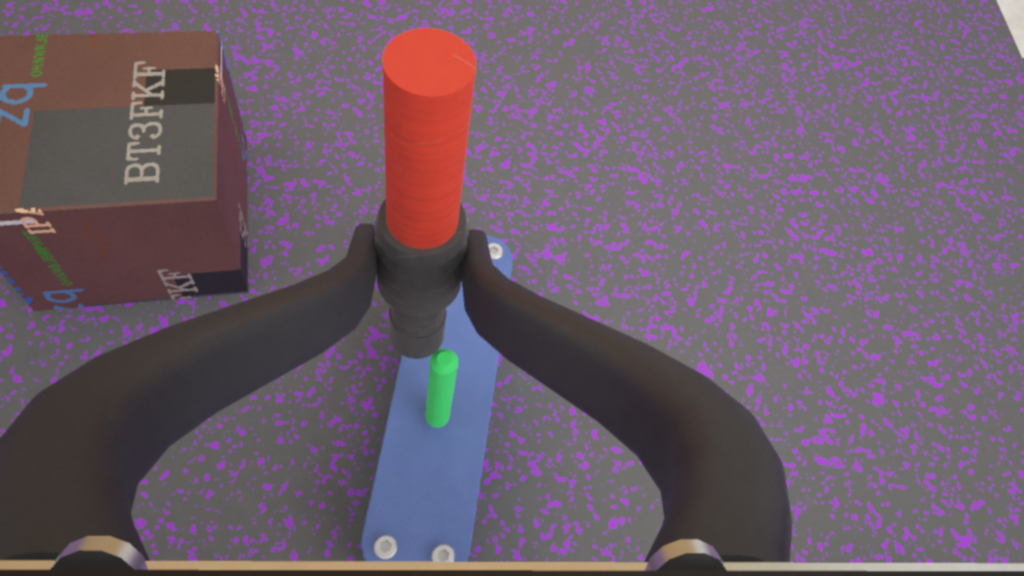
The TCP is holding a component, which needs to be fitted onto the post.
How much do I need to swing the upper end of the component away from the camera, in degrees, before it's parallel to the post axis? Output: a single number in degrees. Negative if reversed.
0
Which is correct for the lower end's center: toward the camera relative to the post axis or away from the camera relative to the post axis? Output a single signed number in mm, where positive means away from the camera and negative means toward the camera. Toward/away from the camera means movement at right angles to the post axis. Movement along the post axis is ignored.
4.7
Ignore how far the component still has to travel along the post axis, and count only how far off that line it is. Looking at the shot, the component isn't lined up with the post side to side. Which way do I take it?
Right
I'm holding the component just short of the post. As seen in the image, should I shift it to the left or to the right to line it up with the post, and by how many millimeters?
To the right, 5.8 mm
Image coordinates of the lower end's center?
(416, 334)
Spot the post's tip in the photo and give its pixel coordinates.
(444, 358)
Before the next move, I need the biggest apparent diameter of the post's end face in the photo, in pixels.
15 px
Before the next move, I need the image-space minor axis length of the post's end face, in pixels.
14 px
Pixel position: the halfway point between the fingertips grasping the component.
(420, 249)
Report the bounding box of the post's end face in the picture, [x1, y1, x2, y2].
[436, 351, 452, 365]
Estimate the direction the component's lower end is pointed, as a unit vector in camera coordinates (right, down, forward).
[-0.13, 0.50, 0.86]
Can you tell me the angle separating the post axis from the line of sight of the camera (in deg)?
24°
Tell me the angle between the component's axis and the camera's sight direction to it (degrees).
26°
